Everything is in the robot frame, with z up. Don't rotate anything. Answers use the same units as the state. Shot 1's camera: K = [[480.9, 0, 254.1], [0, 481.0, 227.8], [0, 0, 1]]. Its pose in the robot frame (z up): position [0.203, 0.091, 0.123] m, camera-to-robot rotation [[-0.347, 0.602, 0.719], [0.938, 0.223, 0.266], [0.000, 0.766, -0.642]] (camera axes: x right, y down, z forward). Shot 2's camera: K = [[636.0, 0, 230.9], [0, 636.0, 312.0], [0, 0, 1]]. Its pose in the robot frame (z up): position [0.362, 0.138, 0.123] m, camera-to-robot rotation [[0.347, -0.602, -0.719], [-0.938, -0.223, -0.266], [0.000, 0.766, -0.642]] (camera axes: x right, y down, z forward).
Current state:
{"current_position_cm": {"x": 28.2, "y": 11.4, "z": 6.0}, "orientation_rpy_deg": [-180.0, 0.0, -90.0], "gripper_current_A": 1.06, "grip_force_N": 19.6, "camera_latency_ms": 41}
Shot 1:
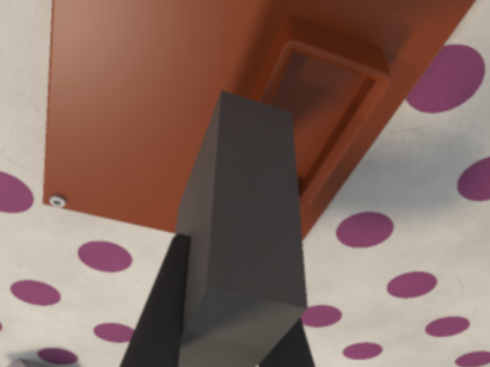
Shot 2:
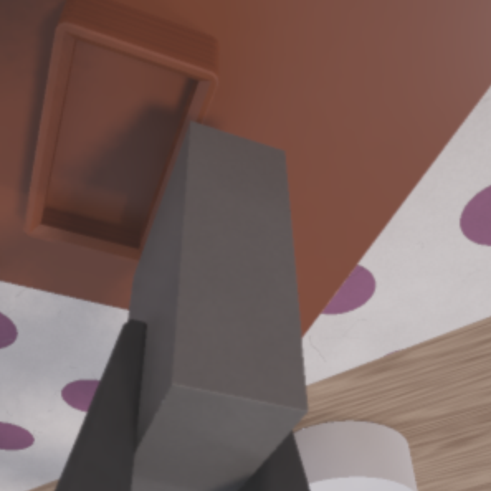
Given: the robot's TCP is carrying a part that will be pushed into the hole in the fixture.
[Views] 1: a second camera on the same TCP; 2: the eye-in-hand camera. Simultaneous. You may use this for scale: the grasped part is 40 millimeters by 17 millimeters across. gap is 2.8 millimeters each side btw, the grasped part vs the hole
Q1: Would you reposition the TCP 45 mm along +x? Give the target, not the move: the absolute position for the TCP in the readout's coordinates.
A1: {"x": 32.7, "y": 11.4, "z": 6.0}

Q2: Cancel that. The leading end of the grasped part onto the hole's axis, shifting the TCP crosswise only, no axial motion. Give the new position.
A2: {"x": 27.8, "y": 13.2, "z": 6.0}

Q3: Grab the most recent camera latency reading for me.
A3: 41 ms
